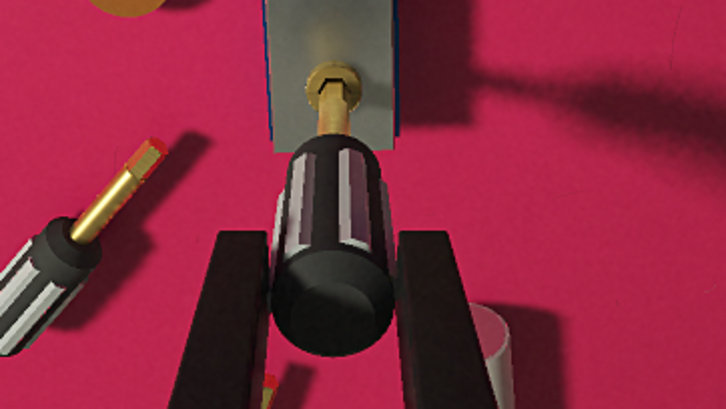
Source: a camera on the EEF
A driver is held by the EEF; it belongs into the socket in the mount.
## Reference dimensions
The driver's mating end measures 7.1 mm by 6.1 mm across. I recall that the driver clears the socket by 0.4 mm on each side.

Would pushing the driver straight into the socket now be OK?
Yes. It's lined up and straight, so push it straight in.
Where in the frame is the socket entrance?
(334, 91)
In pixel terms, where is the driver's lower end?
(334, 94)
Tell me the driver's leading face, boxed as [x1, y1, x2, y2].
[322, 83, 346, 104]
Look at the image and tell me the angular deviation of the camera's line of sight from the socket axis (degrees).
23
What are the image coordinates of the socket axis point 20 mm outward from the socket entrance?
(333, 128)
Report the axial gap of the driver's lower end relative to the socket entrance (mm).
1.2
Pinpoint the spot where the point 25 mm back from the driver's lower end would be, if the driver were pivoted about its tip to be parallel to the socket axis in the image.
(334, 142)
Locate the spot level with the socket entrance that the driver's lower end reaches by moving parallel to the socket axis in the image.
(334, 92)
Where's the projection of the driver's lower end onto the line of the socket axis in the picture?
(334, 93)
